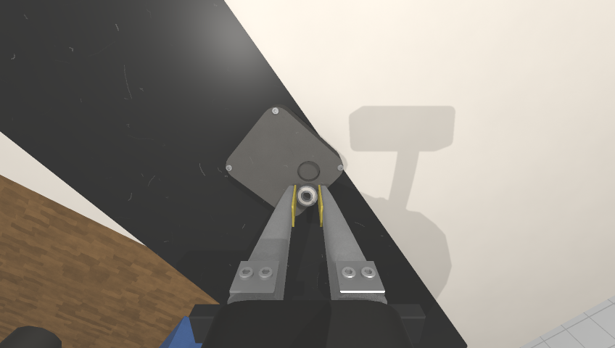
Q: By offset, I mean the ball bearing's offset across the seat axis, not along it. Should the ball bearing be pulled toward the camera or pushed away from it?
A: pulled

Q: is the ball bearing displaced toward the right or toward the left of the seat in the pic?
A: toward the left

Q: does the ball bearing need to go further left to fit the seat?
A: no
